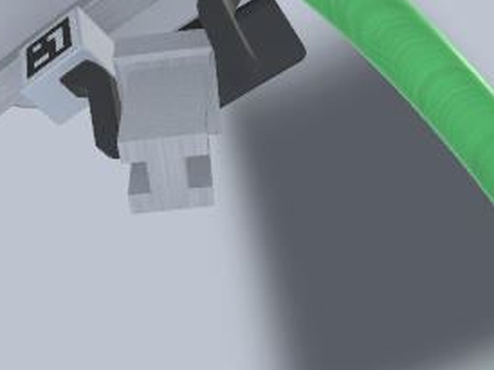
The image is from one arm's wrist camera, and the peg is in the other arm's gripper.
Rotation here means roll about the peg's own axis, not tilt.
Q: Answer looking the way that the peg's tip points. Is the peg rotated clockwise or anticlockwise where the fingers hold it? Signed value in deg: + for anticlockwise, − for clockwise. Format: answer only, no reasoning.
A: +27.7

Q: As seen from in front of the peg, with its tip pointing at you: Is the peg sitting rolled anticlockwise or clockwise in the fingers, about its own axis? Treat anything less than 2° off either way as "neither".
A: Clockwise
